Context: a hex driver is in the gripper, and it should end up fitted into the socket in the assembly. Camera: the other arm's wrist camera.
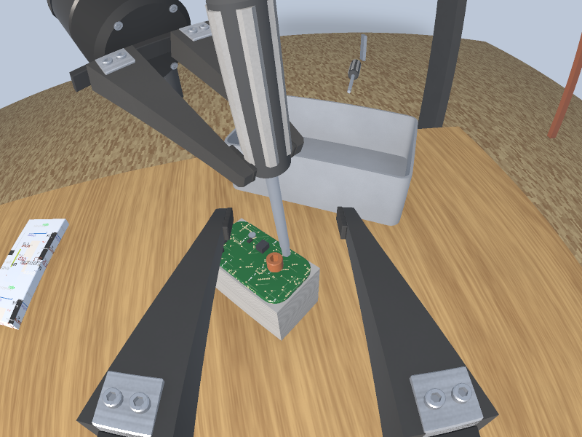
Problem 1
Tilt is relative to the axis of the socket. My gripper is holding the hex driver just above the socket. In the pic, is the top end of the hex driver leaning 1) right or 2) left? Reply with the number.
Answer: 2
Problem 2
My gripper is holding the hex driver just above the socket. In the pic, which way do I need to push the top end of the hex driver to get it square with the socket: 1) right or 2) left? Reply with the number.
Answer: 1
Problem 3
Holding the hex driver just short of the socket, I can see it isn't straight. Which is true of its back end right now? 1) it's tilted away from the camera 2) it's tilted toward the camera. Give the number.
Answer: 2
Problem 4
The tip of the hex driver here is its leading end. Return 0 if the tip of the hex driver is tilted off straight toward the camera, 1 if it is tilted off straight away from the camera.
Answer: 1
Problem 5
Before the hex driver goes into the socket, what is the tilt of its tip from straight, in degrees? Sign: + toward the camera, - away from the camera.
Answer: -9°
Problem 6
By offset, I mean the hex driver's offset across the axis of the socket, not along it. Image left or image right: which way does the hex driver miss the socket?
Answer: Image right
